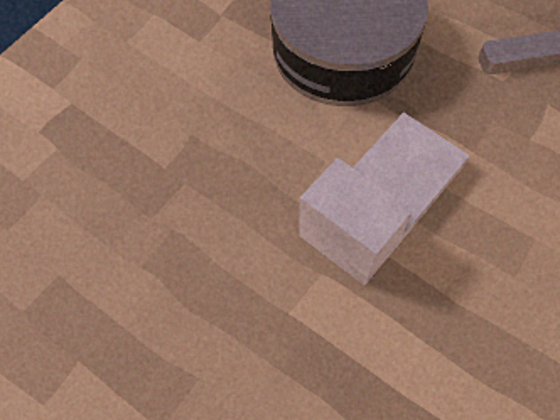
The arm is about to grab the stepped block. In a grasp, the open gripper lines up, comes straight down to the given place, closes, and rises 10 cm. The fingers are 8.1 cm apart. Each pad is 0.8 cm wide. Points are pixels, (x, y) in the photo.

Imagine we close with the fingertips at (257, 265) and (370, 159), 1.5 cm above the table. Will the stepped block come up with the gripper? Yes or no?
Yes
